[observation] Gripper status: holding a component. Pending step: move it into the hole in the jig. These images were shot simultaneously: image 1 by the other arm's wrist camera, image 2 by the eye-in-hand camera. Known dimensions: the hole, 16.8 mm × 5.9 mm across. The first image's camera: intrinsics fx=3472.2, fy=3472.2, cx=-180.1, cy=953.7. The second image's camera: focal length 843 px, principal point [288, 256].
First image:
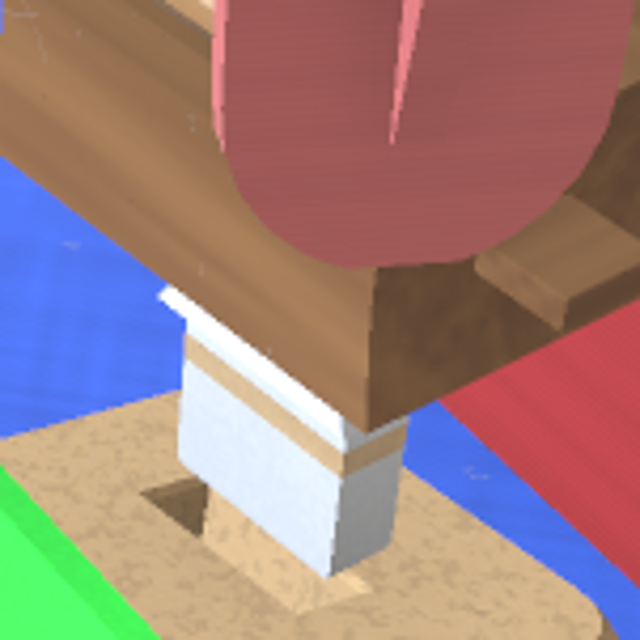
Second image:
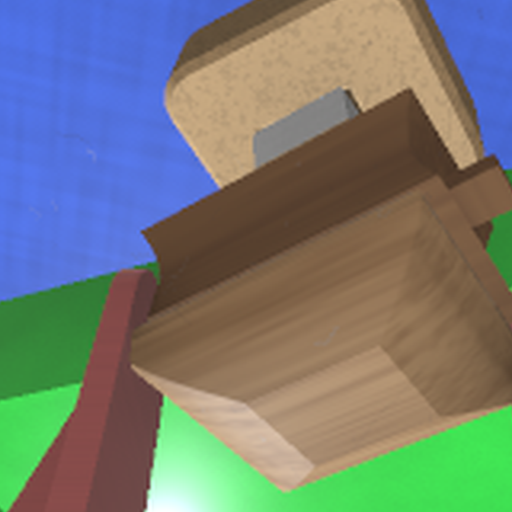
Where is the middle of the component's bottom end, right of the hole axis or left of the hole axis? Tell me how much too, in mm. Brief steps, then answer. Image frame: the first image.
Leading end at [281, 505], hole at [254, 540]
Gap along the axis ≈ 2.3 mm
Pushed straight in, it lands at [276, 533]
Its miss has a component of 20.5 px right
Scale that way ≈ 14.11 px/mm
Offset = 20.5 / 14.11 = 1.5 mm
Answer: Right, 1.5 mm
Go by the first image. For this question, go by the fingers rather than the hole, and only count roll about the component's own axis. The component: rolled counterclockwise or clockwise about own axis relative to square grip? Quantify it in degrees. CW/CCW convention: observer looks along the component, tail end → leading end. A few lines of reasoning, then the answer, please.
Across its leading end, its midline runs from [252, 520] to [310, 491]
Square in the fingers, that would run from [244, 508] to [319, 502]
So it's rolled about 29° counterclockwise
Answer: Counterclockwise, 29°
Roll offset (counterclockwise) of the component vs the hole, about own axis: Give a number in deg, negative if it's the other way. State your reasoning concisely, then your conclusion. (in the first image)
Across its leading end, its midline runs from [252, 520] to [310, 491]
Matched to the hole, that would run from [251, 519] to [311, 491]
So it's rolled about 2° counterclockwise
Answer: 2
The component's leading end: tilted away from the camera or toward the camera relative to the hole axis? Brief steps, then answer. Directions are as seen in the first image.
Leading end at [281, 505]
20 mm back along its center line: [306, 273]
If it were straight, that would be at [329, 250]
The difference has a component of 22.6 px toward the camera
At about 6.7 px/mm, that's 22.6 / 6.7 = 3.4 mm
Its tail end leans asin(3.4 / 20) = 10° that way, so its leading end points away from the camera
Answer: Away
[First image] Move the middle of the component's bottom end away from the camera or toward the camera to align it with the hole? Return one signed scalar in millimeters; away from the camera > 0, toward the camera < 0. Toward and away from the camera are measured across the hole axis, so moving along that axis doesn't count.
-1.4
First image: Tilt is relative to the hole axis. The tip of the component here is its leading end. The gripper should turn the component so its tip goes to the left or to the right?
So the tip goes to the left.
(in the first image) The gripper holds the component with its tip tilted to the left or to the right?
The tip is tilted to the right.
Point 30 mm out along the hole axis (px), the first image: [325, 150]
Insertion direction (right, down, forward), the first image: [-0.08, 0.78, 0.62]
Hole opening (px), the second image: [311, 125]
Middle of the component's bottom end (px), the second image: [305, 122]
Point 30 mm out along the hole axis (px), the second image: [298, 230]
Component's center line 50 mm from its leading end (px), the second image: [338, 361]
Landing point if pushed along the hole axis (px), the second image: [306, 115]
